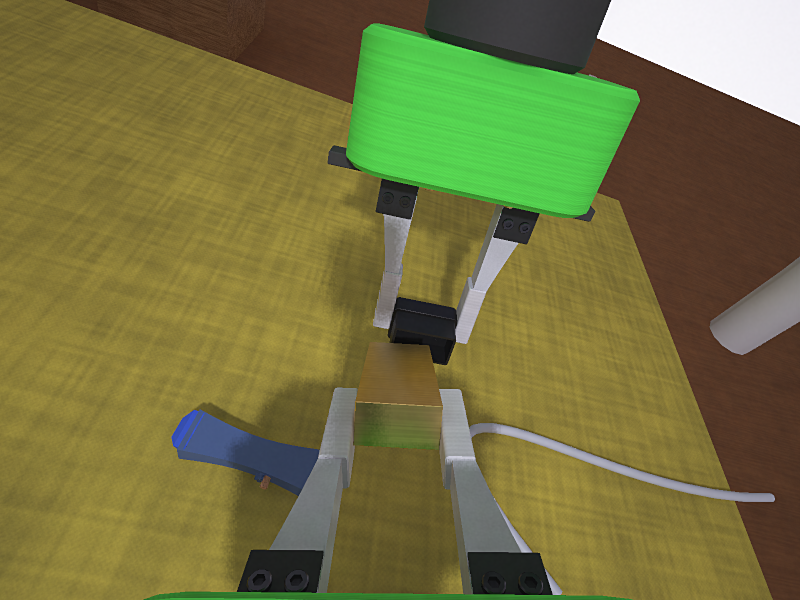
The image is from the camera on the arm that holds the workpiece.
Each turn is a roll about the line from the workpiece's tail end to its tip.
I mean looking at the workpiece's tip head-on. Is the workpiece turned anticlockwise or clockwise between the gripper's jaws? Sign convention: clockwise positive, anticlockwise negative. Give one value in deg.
-3
